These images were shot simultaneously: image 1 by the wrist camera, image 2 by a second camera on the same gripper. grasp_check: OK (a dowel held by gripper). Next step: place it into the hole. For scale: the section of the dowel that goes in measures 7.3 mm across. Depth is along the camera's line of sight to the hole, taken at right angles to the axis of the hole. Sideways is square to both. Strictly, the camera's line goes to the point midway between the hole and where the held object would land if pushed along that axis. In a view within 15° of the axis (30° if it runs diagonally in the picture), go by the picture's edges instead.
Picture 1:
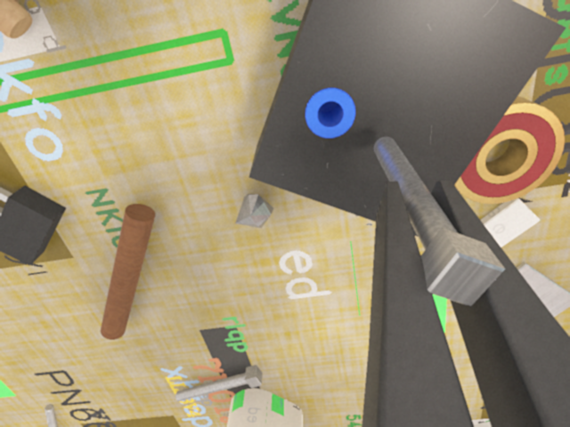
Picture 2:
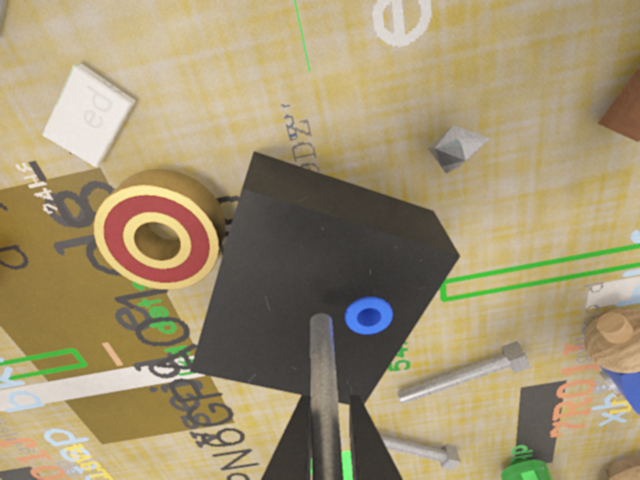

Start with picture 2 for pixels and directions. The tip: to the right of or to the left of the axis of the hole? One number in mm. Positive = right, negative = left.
-17
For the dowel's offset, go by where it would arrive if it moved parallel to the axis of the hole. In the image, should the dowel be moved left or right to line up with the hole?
Right
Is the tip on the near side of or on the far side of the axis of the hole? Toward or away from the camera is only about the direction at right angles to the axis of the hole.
near side
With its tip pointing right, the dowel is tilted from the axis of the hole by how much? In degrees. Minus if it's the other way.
0
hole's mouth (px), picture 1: (330, 114)
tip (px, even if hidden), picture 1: (384, 146)
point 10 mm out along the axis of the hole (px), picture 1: (332, 123)
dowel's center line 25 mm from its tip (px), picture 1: (402, 177)
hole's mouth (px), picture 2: (369, 317)
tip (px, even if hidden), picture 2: (321, 319)
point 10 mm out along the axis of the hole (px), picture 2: (372, 336)
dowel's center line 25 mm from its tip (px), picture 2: (323, 378)
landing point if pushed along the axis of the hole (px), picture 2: (320, 302)
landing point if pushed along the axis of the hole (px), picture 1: (378, 137)
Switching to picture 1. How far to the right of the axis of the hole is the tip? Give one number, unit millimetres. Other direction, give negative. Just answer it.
12
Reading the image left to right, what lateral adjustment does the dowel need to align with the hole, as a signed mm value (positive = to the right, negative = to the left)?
-12 mm
